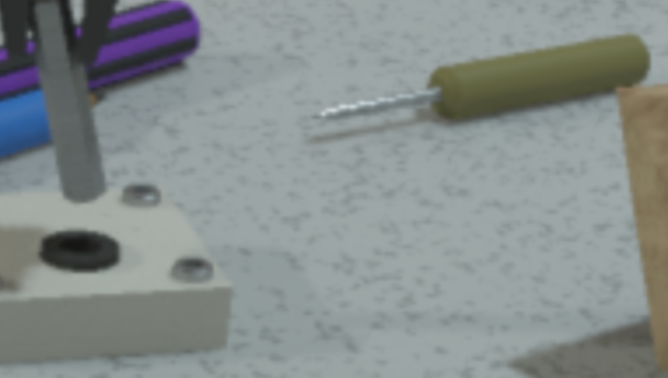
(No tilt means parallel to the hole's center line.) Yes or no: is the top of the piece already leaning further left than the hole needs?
yes
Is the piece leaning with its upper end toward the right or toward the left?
Its upper end is leaning toward the left.
